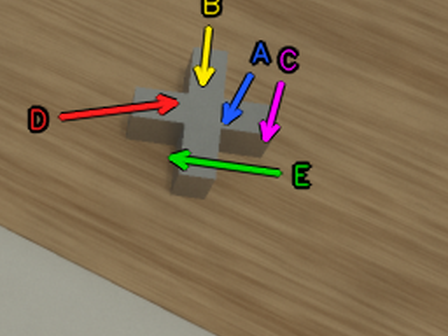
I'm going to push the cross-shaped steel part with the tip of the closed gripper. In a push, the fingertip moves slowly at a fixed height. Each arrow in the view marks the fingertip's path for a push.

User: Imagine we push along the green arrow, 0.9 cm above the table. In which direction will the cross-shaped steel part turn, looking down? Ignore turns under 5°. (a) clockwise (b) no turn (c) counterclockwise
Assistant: a
